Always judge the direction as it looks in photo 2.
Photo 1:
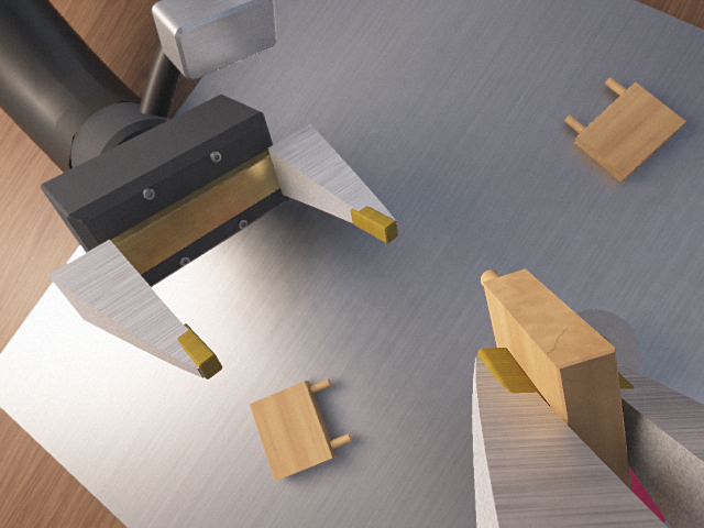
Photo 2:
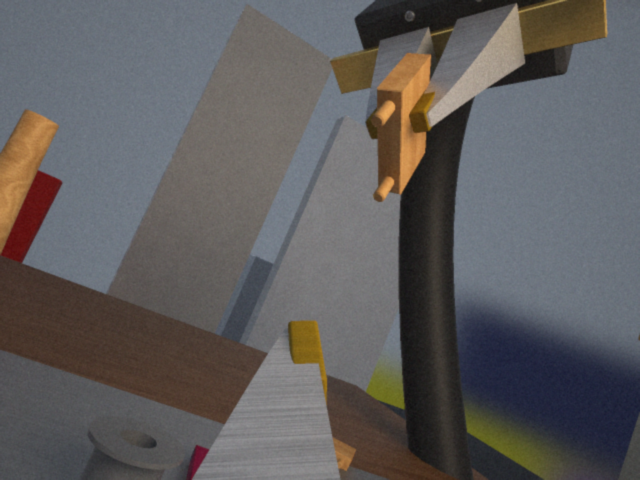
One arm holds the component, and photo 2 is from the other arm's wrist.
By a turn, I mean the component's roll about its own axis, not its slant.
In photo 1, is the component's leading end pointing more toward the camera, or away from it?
away

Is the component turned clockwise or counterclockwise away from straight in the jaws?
clockwise

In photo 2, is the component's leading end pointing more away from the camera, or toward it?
toward

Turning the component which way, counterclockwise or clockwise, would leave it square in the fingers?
counterclockwise
